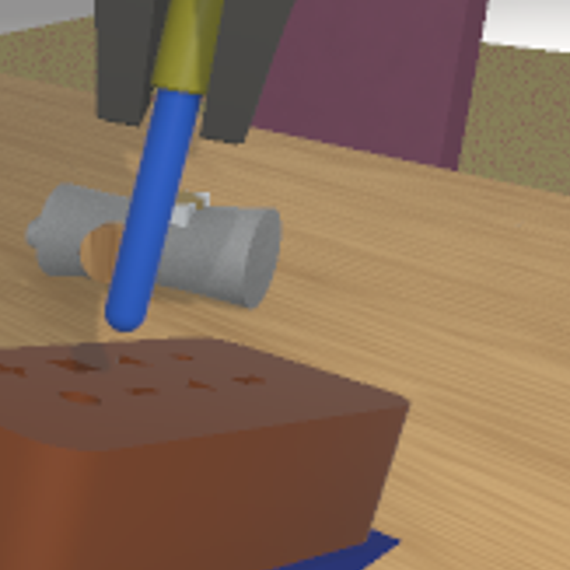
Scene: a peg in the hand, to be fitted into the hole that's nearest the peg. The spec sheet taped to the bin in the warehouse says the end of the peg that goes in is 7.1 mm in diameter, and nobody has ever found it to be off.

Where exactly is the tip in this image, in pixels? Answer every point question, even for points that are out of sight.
(120, 331)

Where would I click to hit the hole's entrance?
(79, 397)

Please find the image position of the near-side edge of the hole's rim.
(78, 402)

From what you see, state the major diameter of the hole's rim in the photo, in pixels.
45 px

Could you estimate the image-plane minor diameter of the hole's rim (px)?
11 px

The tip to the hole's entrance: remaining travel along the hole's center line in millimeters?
12.4 mm

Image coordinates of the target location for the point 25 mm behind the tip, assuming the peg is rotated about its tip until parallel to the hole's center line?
(154, 184)

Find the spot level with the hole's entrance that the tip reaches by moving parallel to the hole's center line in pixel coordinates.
(104, 400)

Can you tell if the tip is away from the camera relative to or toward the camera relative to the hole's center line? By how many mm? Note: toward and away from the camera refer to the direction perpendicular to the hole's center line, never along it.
Can't tell exactly from this view: somewhere between 5.0 mm toward and 7.0 mm away. A closer look or another angle would help.
